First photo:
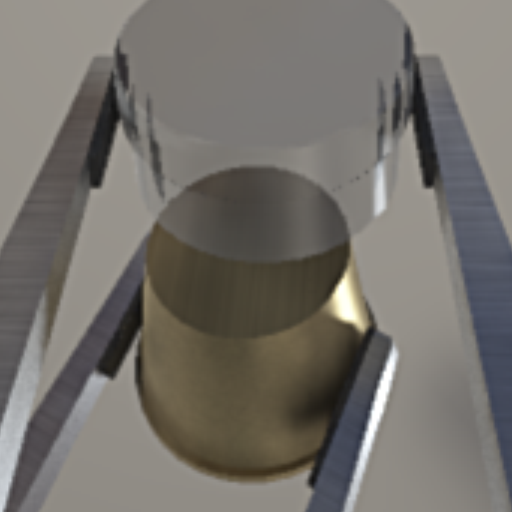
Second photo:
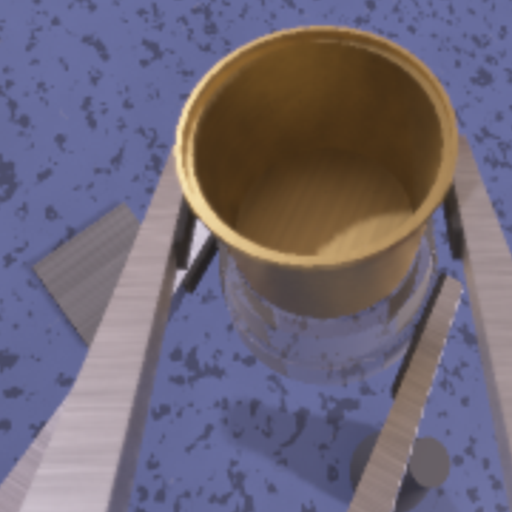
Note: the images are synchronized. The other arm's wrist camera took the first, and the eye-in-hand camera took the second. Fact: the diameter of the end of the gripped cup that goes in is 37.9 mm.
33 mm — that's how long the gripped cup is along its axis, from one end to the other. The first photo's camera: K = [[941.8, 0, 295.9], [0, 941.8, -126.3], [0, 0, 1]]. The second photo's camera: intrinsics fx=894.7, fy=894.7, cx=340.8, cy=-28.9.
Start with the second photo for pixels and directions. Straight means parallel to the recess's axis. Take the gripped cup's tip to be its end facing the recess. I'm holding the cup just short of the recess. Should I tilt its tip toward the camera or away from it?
Away from the camera.
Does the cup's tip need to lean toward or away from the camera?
It needs to lean away from the camera.
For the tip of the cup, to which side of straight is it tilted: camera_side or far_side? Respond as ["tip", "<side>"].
["tip", "camera_side"]
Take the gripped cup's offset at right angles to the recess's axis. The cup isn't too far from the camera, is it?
No, it isn't.
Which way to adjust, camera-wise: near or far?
Far.
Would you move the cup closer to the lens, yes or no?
No
